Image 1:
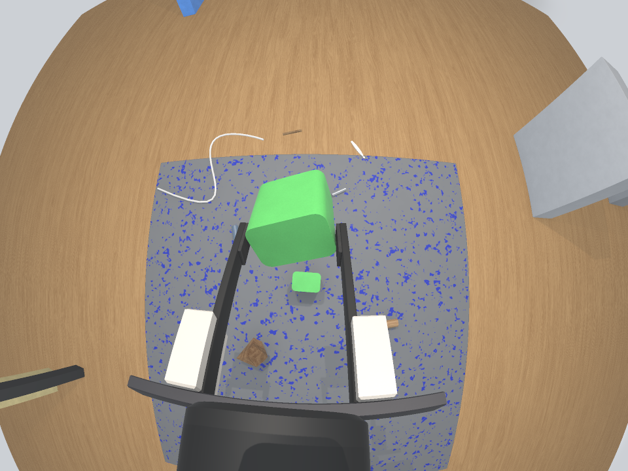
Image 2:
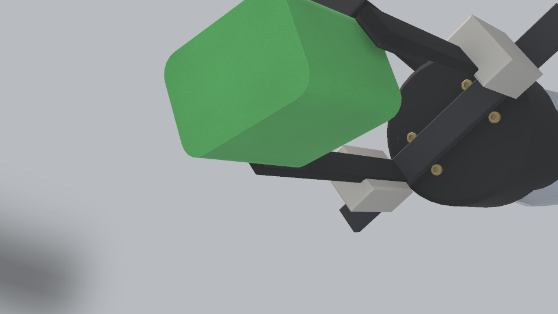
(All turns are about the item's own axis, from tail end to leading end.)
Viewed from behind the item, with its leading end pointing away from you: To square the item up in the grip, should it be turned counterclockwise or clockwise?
Clockwise

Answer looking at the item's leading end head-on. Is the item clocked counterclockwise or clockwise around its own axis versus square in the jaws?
Clockwise
